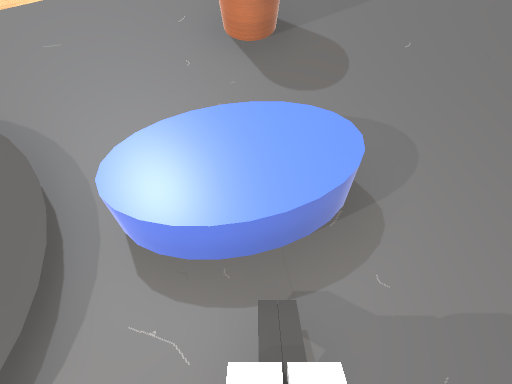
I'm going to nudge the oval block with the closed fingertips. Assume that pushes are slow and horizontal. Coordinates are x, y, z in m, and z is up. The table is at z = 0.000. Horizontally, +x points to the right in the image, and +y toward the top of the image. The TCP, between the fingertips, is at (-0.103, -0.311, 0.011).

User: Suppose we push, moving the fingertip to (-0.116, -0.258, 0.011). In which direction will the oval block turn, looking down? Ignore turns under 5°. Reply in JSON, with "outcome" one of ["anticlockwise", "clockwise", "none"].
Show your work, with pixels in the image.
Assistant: The push goes from (276, 311) to (250, 216).
In the image, it goes mostly up.
The center of mass is at (236, 178). Projected to the push's height, it's at (237, 187).
The push's line passes through the center of mass.
Pushing up, through the center of mass, slides it with almost no turn.
Answer: {"outcome": "none"}

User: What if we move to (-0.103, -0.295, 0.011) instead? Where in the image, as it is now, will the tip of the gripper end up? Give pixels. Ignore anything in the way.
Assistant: (275, 279)

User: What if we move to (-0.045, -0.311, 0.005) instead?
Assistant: (391, 314)

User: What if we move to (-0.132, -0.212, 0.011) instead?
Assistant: (227, 154)
